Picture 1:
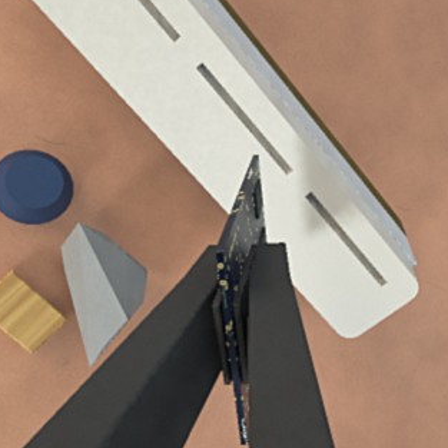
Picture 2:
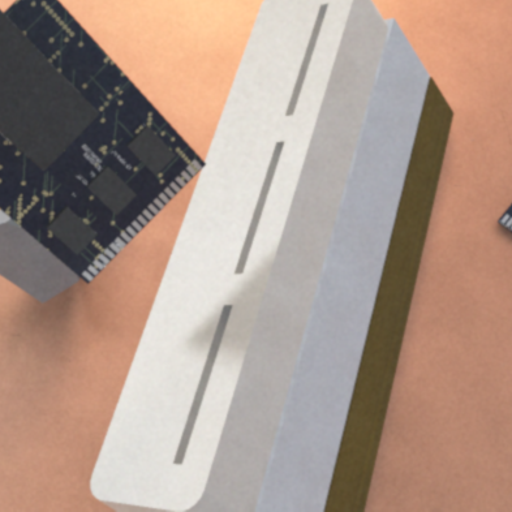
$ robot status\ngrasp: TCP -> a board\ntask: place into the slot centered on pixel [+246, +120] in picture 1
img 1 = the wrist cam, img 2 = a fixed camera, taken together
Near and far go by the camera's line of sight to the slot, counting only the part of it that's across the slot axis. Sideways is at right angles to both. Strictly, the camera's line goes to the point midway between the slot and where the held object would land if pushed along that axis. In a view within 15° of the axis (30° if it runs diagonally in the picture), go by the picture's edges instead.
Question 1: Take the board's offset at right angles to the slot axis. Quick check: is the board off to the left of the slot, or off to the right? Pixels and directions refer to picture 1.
It's off to the right.

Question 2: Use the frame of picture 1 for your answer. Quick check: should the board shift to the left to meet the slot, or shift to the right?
It should shift to the left.

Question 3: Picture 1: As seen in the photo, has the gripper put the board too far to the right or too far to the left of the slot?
It has put it too far to the right.

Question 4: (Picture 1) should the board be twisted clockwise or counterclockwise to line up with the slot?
counterclockwise

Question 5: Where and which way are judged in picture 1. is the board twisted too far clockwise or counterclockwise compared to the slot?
clockwise

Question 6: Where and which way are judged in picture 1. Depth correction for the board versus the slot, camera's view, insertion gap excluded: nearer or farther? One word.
nearer
